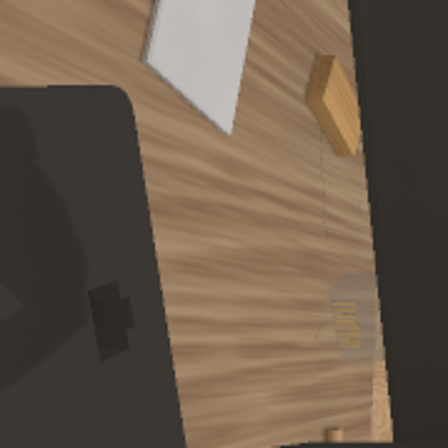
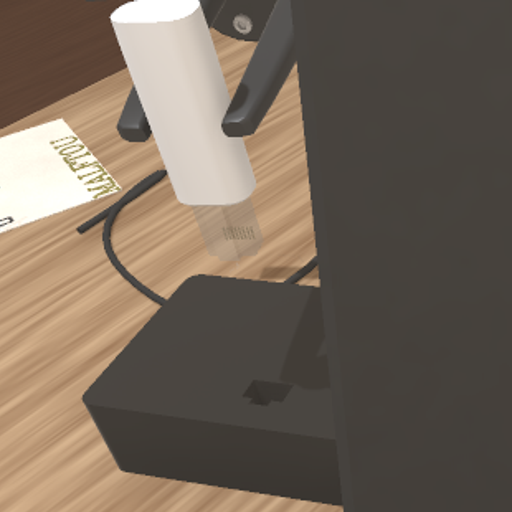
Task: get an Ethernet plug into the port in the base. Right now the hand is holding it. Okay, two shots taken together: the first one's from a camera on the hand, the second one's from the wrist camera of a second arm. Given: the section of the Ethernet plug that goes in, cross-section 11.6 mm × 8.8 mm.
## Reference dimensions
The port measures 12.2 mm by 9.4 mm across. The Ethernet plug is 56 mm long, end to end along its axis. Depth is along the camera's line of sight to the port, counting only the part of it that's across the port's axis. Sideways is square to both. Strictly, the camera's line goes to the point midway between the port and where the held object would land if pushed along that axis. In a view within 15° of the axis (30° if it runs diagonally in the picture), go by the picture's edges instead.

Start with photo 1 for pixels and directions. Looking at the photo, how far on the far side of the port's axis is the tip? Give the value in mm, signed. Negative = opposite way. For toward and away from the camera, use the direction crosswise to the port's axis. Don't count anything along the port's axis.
-4.1
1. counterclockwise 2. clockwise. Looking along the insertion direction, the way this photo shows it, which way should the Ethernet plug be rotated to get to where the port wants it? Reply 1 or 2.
2
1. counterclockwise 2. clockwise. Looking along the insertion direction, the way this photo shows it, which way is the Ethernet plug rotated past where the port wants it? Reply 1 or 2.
1
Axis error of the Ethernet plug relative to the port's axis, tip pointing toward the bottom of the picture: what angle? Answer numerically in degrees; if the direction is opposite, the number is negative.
0
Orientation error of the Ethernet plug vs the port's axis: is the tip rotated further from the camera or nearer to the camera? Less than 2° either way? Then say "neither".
neither
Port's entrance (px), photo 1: [109, 321]
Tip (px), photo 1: [341, 315]
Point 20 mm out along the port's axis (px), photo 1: [220, 324]
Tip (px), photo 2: [237, 248]
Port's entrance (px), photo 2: [267, 390]
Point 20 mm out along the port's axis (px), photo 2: [246, 331]
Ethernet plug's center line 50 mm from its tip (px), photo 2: [164, 38]
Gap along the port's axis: 42.6 mm
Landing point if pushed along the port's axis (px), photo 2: [283, 384]
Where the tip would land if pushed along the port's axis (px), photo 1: [92, 308]
